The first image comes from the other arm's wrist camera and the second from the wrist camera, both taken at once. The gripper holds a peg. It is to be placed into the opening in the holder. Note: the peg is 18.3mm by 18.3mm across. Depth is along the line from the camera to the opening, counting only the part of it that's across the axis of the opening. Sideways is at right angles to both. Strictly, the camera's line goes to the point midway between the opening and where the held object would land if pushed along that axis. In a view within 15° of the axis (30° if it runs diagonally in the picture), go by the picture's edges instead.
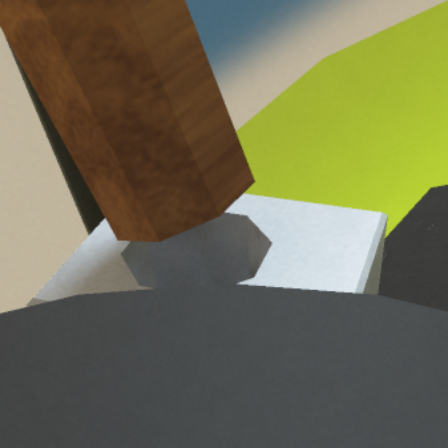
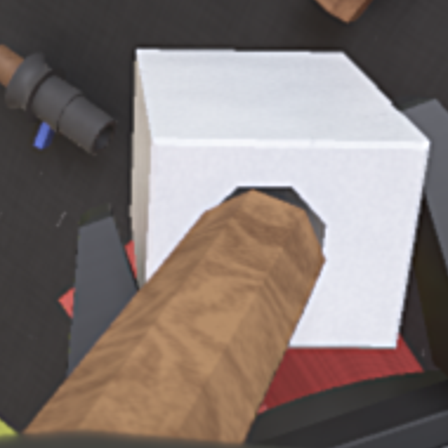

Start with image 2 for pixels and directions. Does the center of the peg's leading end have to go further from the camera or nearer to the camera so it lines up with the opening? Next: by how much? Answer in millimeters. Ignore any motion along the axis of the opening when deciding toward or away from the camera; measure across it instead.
further, 1.4 mm
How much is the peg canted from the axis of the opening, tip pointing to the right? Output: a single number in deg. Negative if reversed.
17.5
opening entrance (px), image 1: (196, 248)
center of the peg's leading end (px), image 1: (183, 200)
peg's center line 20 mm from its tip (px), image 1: (110, 43)
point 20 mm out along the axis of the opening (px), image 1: (180, 100)
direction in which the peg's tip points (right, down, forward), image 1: [0.36, 0.76, 0.53]
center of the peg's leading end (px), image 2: (255, 259)
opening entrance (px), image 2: (259, 249)
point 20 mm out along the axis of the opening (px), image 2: (279, 302)
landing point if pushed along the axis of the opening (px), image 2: (249, 243)
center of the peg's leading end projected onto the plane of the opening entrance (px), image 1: (188, 243)
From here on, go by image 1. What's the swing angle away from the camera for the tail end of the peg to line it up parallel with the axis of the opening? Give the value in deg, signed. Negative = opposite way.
-8.3
